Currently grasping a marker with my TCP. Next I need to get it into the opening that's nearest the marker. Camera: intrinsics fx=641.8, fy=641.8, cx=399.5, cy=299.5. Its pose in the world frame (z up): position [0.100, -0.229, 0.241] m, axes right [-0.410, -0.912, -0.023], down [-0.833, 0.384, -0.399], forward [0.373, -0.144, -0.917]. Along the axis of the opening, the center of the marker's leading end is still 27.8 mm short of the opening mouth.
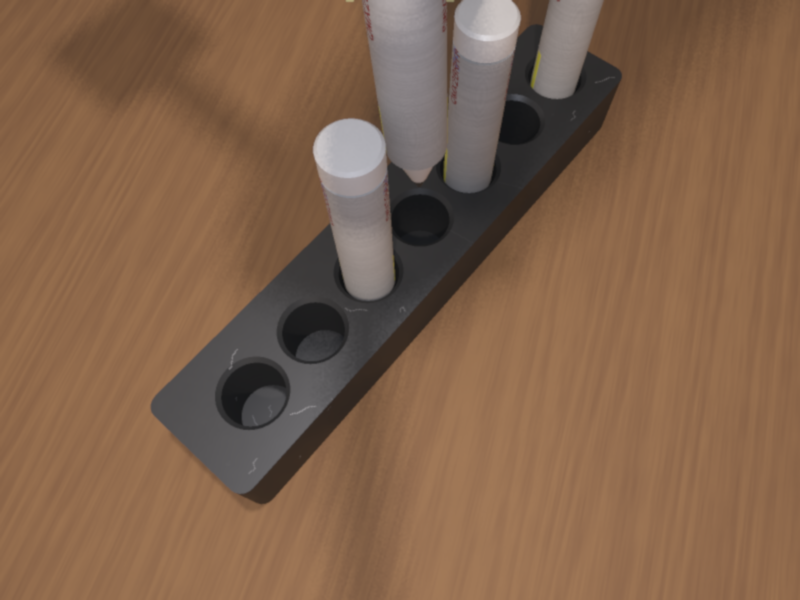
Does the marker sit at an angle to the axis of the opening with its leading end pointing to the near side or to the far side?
Far side
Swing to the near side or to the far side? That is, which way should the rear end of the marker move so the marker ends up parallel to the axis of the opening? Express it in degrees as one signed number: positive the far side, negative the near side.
3
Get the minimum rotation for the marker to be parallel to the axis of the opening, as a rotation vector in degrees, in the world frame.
[3, 1, 0]
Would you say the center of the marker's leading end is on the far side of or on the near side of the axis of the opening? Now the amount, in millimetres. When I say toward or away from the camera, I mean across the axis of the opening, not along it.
4.1 mm to the near side
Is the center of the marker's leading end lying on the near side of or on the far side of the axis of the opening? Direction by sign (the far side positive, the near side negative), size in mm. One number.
-4.1
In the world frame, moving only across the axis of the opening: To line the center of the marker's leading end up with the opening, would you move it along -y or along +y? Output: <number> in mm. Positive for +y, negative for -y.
-2.2
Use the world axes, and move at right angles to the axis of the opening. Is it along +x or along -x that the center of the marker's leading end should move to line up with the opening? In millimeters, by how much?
3.5 mm +x
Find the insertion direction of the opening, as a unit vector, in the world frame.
[0.00, 0.00, -1.00]
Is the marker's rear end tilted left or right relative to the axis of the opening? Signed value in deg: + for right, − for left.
-3
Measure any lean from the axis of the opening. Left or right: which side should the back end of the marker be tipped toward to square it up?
Right
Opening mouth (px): [420, 216]
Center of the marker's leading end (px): [419, 184]
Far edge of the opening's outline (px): [420, 191]
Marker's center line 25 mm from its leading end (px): [415, 140]
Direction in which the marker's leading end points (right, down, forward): [0.07, 0.36, 0.93]
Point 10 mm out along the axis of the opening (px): [420, 202]
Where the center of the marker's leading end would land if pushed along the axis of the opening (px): [418, 226]
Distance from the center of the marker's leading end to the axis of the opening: 4.1 mm
